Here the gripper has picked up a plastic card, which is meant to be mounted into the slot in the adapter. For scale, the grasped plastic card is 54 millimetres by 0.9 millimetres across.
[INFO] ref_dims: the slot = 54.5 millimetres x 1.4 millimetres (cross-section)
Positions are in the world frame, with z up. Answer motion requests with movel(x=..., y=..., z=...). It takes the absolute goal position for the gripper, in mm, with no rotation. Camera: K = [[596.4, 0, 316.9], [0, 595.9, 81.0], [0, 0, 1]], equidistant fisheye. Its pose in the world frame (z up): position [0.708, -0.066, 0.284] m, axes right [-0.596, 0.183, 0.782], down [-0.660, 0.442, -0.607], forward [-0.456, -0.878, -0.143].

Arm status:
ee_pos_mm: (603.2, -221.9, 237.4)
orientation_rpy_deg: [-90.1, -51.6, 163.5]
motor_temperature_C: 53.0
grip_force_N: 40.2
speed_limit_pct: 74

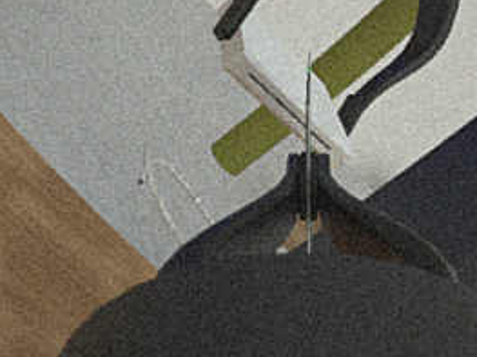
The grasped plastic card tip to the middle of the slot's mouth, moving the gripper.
movel(x=602.9, y=-231.9, z=229.0)
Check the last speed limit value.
74%
